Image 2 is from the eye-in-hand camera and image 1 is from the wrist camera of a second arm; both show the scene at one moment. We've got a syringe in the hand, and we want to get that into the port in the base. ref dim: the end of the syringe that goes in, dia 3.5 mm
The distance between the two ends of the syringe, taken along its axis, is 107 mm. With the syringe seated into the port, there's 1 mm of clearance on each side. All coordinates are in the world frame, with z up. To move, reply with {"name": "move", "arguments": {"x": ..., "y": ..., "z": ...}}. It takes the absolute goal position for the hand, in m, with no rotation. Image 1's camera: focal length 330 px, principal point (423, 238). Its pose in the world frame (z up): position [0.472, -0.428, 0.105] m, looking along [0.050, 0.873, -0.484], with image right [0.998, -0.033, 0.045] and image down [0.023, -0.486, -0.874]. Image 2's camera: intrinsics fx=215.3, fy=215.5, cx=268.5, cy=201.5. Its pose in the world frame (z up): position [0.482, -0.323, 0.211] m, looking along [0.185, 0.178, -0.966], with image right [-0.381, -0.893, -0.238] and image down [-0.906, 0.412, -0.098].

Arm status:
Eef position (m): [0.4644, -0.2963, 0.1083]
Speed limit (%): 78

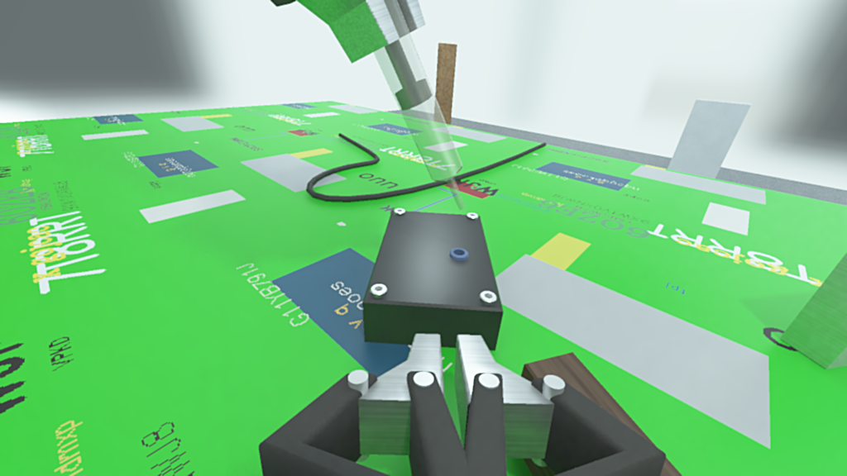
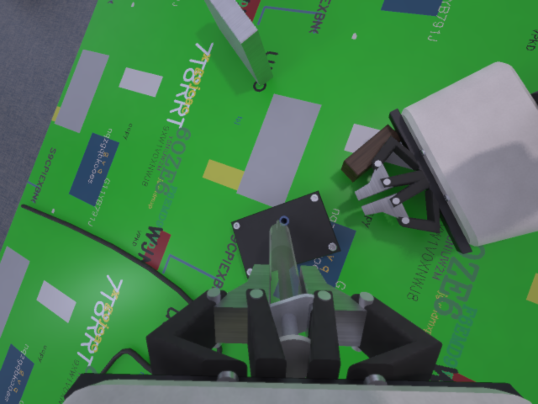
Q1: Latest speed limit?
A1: 78%
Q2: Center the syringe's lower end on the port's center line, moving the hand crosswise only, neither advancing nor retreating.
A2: {"name": "move", "arguments": {"x": 0.4651, "y": -0.2971, "z": 0.1083}}
